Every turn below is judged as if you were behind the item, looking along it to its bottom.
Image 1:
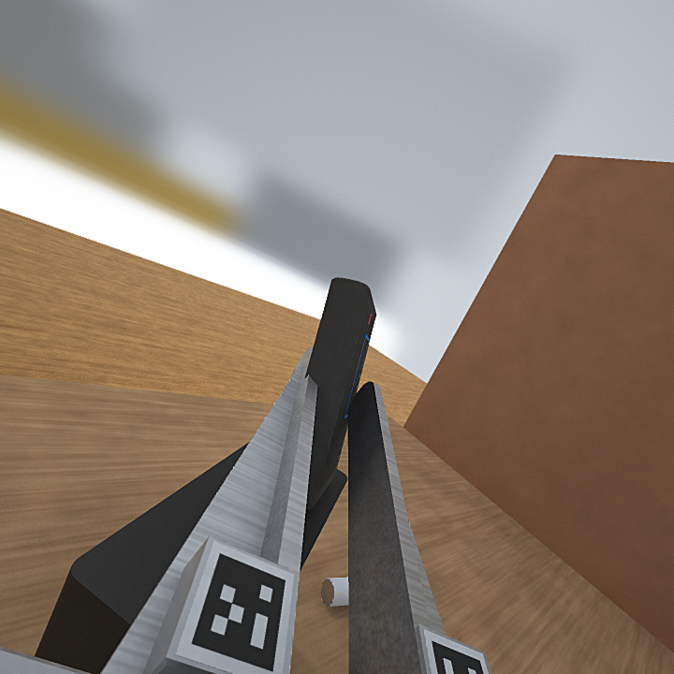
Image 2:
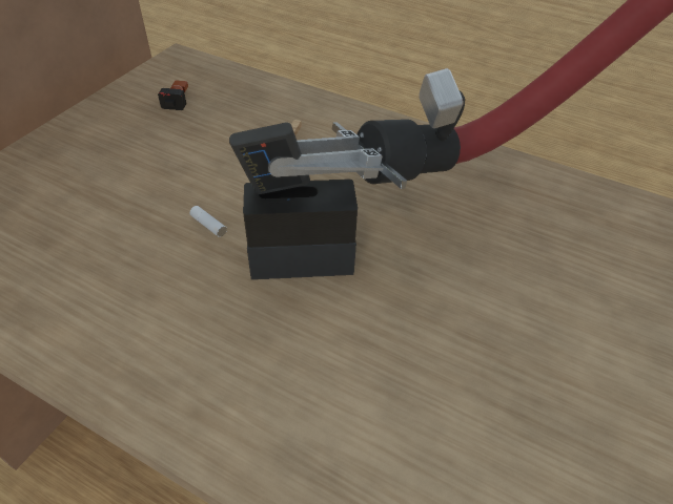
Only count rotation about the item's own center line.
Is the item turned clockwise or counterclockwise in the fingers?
Clockwise
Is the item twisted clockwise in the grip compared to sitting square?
Yes
